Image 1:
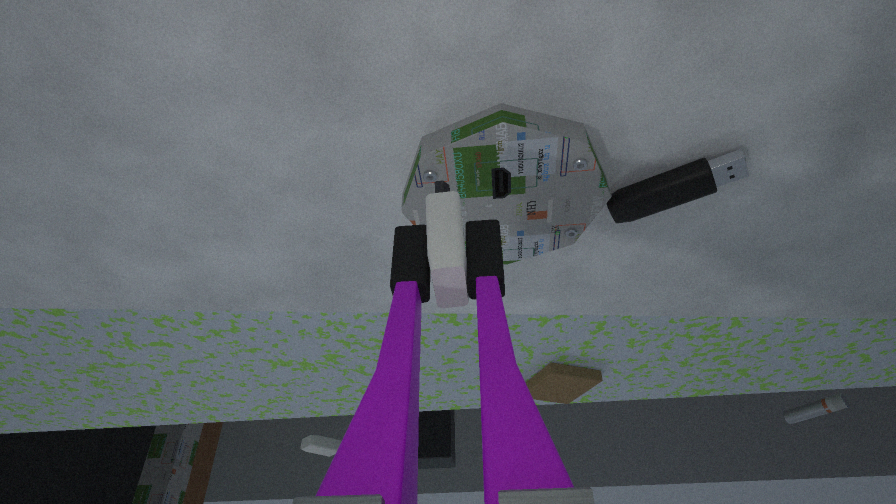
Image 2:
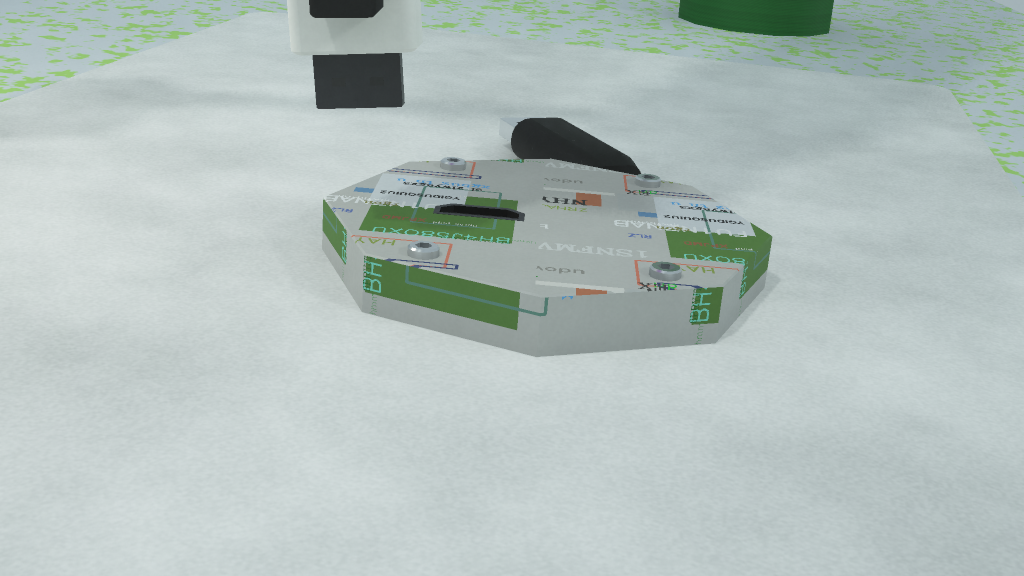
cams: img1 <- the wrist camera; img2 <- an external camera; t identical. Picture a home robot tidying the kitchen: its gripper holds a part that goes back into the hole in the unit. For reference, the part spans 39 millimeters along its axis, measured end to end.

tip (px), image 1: (443, 196)
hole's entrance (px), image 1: (501, 183)
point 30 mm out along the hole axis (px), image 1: (507, 247)
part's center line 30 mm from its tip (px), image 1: (448, 265)
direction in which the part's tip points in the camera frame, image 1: [-0.05, -0.73, 0.68]
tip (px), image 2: (361, 106)
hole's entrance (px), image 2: (479, 211)
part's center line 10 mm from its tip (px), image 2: (357, 44)
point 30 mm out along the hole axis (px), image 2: (491, 48)
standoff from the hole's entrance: 22.3 mm
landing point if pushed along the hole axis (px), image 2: (357, 236)
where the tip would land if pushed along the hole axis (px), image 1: (443, 149)
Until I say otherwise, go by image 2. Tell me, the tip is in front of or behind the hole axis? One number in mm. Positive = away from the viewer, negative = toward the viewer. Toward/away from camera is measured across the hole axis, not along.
-17.8
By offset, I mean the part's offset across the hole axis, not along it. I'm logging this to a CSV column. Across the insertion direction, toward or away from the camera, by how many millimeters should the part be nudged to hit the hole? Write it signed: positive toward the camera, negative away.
-17.8
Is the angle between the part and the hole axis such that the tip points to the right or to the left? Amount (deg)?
right, 6 deg
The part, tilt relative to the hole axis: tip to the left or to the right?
right
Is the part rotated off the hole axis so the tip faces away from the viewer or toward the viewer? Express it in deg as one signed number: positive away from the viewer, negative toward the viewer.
-4
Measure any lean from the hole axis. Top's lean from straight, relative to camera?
4° away from the camera.
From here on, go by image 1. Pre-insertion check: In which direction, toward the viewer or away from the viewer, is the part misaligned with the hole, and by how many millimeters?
Toward the viewer, 18.9 mm
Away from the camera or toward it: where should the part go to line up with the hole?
Away from it
